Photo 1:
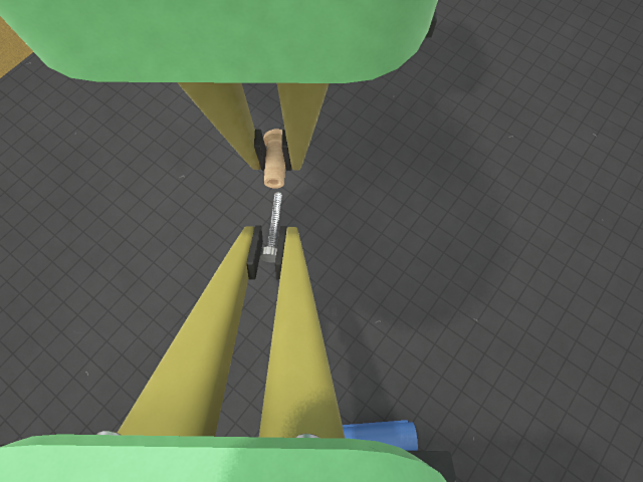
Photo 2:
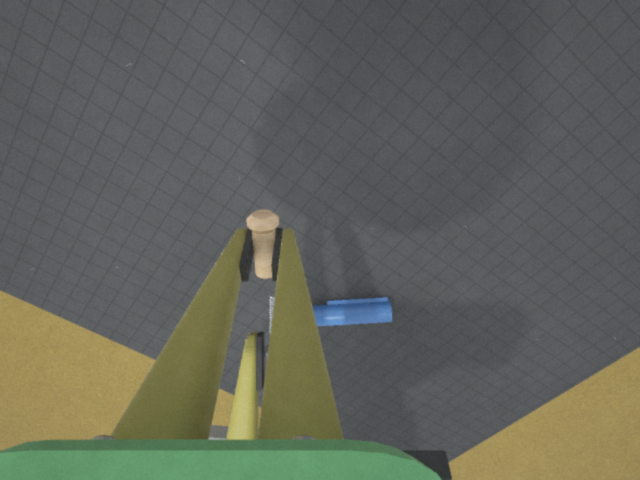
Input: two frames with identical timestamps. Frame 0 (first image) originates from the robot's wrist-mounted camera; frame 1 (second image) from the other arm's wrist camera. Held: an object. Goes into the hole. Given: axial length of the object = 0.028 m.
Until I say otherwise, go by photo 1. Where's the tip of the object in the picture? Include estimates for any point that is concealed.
(278, 194)
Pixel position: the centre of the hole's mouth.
(274, 183)
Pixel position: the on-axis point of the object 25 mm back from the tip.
(270, 251)
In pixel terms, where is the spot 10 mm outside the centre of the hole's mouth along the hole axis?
(272, 204)
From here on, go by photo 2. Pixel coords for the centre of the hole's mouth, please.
(266, 272)
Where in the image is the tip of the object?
(273, 295)
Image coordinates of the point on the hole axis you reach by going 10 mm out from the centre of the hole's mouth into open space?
(268, 294)
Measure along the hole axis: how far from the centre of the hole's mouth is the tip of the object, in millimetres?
7.6 mm
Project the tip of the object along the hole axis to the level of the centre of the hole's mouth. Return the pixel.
(272, 278)
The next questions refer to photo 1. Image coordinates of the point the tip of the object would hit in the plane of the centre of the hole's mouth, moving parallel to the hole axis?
(279, 177)
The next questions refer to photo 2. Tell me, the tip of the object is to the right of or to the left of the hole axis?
Right
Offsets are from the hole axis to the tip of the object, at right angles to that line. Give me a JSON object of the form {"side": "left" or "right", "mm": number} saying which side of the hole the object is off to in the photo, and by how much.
{"side": "right", "mm": 2.0}
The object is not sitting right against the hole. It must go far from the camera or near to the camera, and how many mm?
Far from the camera, by 4.5 mm.
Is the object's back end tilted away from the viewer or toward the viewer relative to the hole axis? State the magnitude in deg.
Unclear from this view: somewhere between 9 degrees toward and 25 degrees away. A closer look or another angle would help.
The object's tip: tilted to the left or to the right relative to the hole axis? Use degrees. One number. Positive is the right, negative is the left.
4
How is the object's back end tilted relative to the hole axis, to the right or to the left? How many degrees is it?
Left, 4 degrees
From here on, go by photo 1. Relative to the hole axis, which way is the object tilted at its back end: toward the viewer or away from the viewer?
Toward
